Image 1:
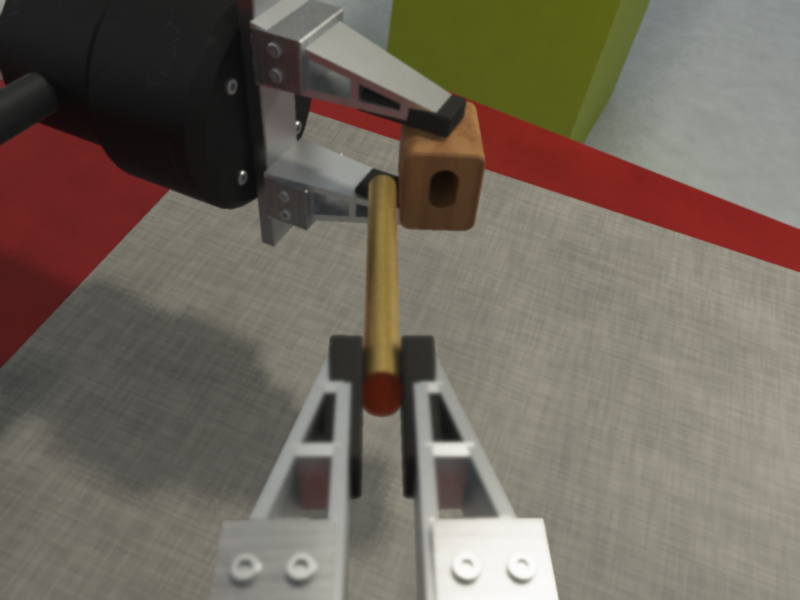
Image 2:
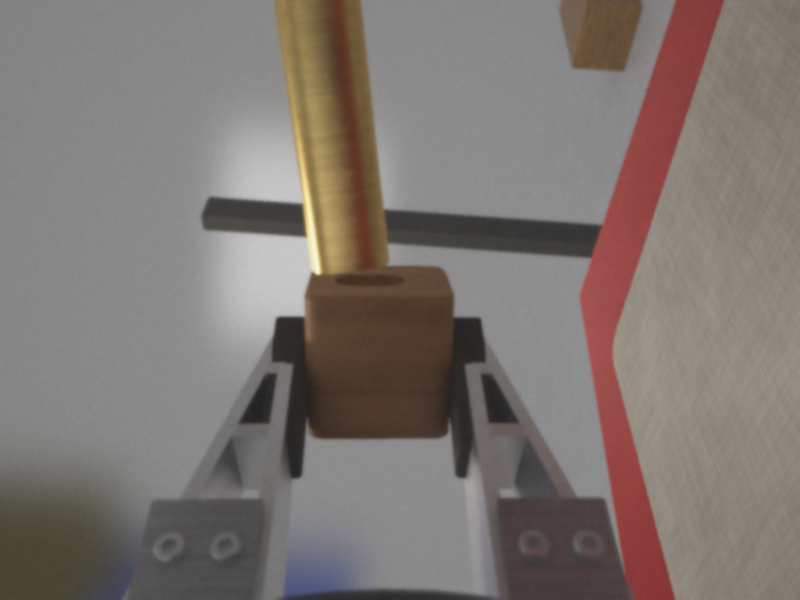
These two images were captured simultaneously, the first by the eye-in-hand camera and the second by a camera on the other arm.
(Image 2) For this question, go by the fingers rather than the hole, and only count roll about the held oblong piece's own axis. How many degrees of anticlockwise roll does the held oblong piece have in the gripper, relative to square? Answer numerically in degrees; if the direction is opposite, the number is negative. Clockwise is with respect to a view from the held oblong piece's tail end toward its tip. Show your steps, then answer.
Across its tip, its midline runs from (313, 270) to (389, 261)
Square in the fingers, that would run from (313, 270) to (389, 261)
So it's rolled about 0°
Answer: 0

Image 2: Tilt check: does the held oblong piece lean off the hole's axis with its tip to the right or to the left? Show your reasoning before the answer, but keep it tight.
Tip at (351, 265)
30 mm back along its center line: (328, 85)
If it were straight, that would be at (350, 84)
The difference has a component of 22.1 px to the left
At about 6.26 px/mm, that's 22.1 / 6.26 = 3.5 mm
Its tail end leans asin(3.5 / 30) = 7° that way, so its tip points to the right
Answer: right

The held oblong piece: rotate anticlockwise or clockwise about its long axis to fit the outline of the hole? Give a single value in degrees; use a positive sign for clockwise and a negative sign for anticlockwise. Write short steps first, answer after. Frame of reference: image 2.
Across its tip, its midline runs from (313, 270) to (389, 261)
Matched to the hole, that would run from (313, 269) to (389, 261)
So it's rolled about 2° anticlockwise
Answer: 2

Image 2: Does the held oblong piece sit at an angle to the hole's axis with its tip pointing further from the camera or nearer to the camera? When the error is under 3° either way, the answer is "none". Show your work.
If it were straight, the held oblong piece would be seen about 75° from end-on
It's seen about 75° from end-on
Its tail end leans 75 - 75 = 0°
Answer: none

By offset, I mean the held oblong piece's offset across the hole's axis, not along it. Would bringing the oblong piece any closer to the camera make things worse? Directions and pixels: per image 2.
Yes
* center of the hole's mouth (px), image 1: (443, 190)
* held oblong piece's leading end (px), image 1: (382, 195)
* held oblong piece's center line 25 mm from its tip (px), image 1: (382, 245)
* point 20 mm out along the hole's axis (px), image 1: (447, 234)
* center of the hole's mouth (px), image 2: (370, 279)
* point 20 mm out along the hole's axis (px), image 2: (370, 179)
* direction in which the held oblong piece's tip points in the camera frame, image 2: [0.10, 0.94, 0.33]
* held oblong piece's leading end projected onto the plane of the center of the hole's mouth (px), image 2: (351, 308)
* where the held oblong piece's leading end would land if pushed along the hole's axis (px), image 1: (382, 179)

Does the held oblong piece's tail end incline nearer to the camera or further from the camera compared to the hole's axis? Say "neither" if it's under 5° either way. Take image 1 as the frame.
nearer

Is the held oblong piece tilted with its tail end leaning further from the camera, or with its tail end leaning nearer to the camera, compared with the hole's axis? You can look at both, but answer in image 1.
nearer
